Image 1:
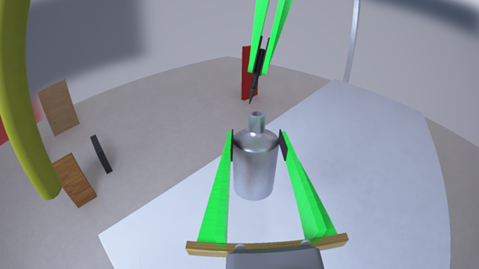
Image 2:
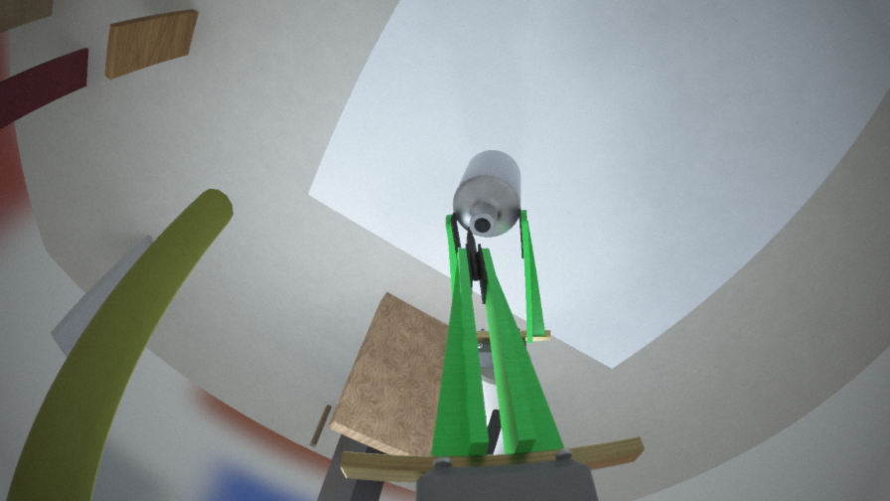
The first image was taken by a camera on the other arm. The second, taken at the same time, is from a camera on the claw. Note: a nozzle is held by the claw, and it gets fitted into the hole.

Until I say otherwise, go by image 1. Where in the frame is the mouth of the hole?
(257, 113)
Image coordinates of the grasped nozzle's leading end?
(249, 104)
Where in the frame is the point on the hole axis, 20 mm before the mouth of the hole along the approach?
(257, 94)
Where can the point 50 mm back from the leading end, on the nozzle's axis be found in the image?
(261, 54)
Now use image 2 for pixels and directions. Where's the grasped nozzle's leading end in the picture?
(468, 227)
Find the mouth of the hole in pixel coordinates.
(482, 225)
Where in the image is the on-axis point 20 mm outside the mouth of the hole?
(479, 240)
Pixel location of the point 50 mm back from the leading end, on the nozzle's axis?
(475, 271)
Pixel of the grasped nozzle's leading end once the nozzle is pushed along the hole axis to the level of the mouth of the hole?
(470, 221)
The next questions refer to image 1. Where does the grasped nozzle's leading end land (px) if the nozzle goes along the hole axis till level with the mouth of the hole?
(249, 112)
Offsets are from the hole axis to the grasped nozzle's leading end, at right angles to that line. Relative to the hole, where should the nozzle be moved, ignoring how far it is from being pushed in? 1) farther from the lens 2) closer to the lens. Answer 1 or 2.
2
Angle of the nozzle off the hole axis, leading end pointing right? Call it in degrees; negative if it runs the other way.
-12
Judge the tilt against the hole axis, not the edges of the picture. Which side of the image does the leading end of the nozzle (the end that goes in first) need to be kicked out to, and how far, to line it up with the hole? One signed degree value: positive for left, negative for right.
-12°
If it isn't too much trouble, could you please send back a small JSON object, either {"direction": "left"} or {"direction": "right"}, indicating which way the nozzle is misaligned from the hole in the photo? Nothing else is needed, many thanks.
{"direction": "left"}
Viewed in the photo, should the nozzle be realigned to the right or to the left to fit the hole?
Right
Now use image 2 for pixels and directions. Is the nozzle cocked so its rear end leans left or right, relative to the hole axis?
Right
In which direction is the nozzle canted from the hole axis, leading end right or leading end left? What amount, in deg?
Left, 11°
